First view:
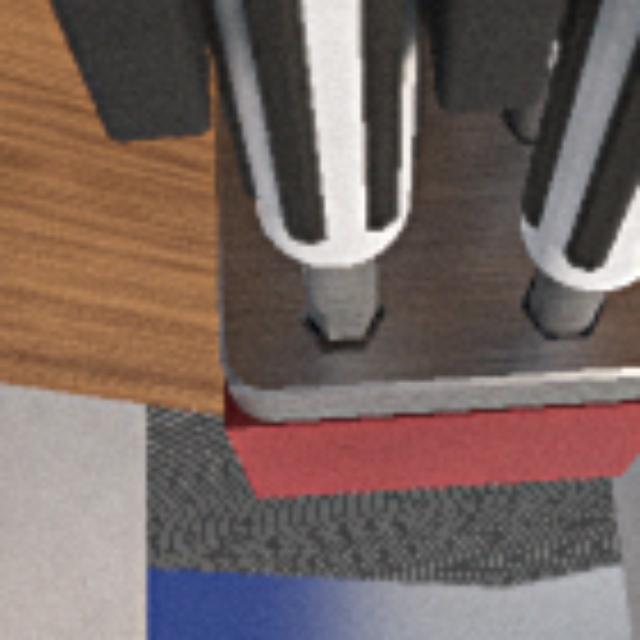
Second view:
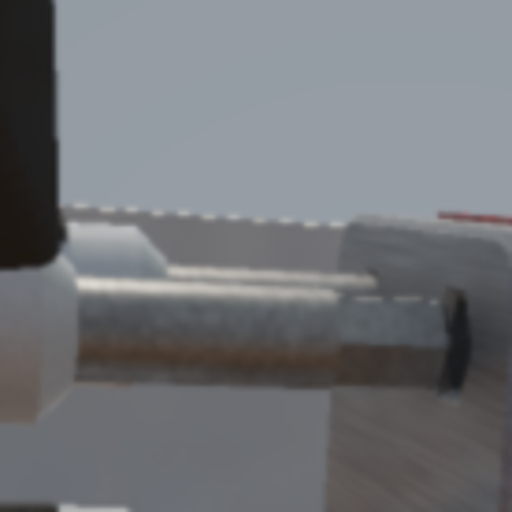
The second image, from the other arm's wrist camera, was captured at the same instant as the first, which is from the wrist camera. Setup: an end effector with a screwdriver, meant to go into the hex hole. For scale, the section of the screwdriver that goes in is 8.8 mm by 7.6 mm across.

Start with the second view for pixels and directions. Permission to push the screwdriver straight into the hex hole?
Yes. It's lined up and straight, so slide it straight in.
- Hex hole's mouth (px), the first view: (342, 316)
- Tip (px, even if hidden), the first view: (343, 313)
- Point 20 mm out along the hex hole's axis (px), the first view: (336, 256)
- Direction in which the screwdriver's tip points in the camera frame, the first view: [0.01, 0.34, 0.94]
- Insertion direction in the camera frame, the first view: [0.01, 0.34, 0.94]
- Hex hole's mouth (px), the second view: (451, 345)
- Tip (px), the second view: (438, 344)
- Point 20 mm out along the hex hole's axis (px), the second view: (228, 336)
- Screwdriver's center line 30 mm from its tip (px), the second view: (97, 330)
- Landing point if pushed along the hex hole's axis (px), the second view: (450, 344)
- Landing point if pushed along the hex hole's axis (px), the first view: (343, 316)
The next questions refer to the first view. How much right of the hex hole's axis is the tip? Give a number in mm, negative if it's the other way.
0.2
